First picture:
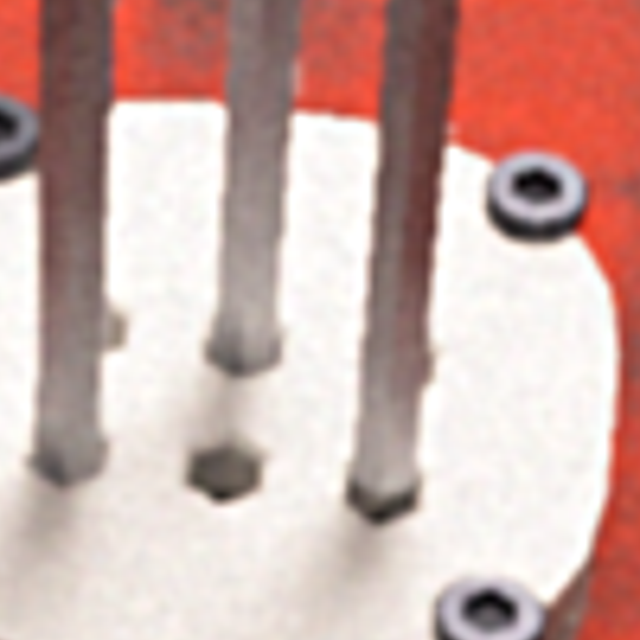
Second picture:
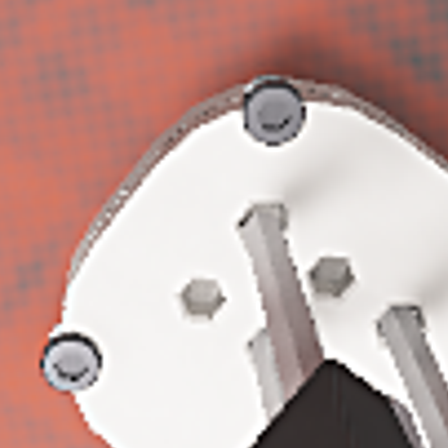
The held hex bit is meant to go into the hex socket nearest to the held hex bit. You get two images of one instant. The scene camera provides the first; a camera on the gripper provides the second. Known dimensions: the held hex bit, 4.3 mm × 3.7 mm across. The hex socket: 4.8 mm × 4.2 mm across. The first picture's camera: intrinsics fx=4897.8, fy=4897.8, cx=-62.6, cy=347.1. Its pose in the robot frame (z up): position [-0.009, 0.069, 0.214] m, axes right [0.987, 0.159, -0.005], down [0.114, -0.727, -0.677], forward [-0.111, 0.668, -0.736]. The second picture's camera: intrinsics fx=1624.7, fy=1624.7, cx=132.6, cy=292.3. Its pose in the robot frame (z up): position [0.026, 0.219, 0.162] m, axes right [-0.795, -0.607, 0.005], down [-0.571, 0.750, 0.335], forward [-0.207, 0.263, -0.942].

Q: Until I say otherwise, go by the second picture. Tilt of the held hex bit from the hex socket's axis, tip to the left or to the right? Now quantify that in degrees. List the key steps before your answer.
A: Tip at [263, 230]
30 mm back along its center line: [296, 343]
If it were straight, that would be at [293, 342]
The difference has a component of 2.3 px to the right
At about 12.54 px/mm, that's 2.3 / 12.54 = 0.2 mm
Its rear end leans asin(0.2 / 30) = 0° that way
Final answer: 0°

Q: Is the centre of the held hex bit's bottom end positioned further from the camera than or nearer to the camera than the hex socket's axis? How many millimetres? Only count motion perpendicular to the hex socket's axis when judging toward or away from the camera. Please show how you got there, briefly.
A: The second picture: tip at [263, 230], hex socket at [263, 226]
The first picture: tip at [384, 471], hex socket at [382, 486]
Let g be the gap along the axis, d the offset away from the second picture's camera, and s the offset to the right in the second picture
s ≈ -0.1 mm
In the second picture it looks 0.4 mm out along the axis: 0.31 g + 0.95 d = 0.4
In the first picture it looks 0.8 mm out along the axis: 0.66 g + 0.47 d - 0.59 s = 0.8
Solving: g = 1.1 mm, d = 0.1 mm
Final answer: Further, 0.1 mm

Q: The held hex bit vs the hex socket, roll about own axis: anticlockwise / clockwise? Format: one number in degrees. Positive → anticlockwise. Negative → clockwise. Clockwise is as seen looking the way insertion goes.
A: 0

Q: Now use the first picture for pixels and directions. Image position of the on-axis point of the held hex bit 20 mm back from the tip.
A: [405, 219]

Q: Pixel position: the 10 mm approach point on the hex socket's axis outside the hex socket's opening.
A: [394, 364]

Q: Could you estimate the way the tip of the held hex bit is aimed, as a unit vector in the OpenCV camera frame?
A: [0.01, 0.68, 0.74]

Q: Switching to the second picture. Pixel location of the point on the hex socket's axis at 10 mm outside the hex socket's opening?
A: [272, 258]

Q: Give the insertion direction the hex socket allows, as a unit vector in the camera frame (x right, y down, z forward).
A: [0.00, -0.33, 0.94]

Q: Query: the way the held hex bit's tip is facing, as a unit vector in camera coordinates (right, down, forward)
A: [-0.01, -0.34, 0.94]

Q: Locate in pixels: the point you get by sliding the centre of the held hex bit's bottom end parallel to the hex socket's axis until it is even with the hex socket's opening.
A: [262, 227]

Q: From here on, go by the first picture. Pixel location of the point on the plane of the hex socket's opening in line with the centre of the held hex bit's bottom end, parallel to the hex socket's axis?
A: [382, 485]
